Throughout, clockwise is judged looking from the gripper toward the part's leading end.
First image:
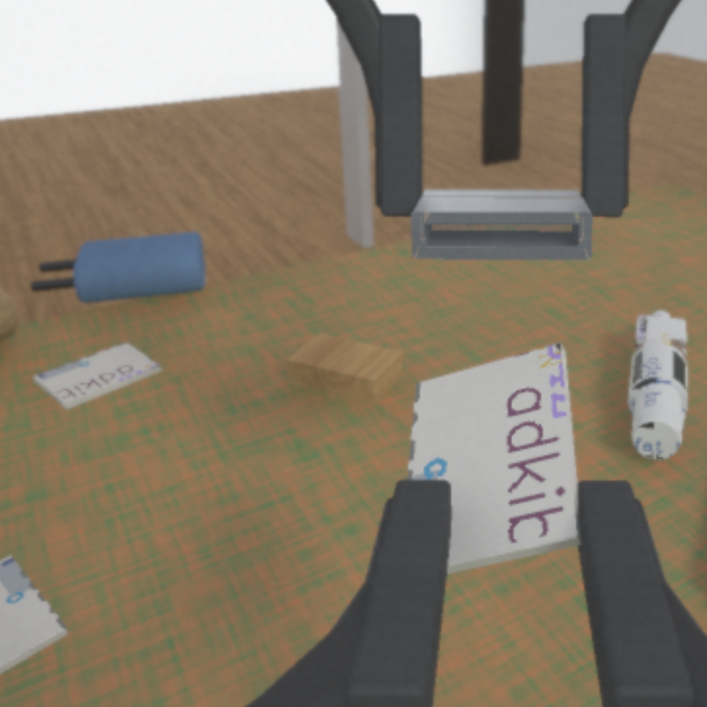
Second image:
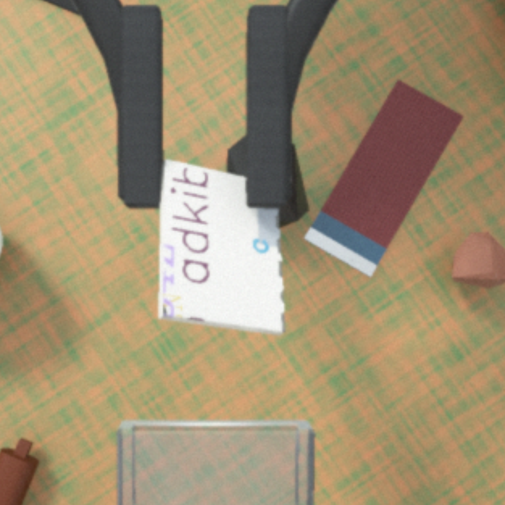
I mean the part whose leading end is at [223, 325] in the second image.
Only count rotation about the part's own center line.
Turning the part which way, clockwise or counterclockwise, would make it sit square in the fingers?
Clockwise
